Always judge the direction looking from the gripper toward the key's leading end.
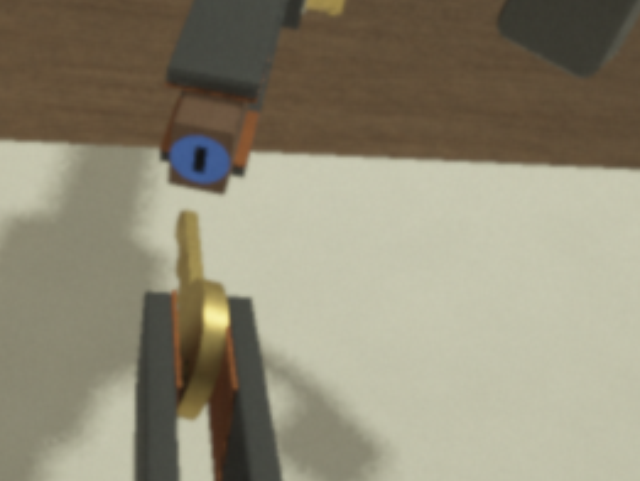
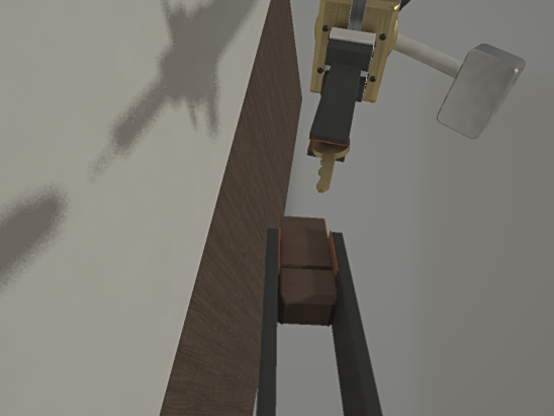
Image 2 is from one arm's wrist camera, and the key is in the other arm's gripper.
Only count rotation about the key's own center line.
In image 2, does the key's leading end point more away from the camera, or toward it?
Toward

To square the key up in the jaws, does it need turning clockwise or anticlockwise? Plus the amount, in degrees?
12.4° anticlockwise
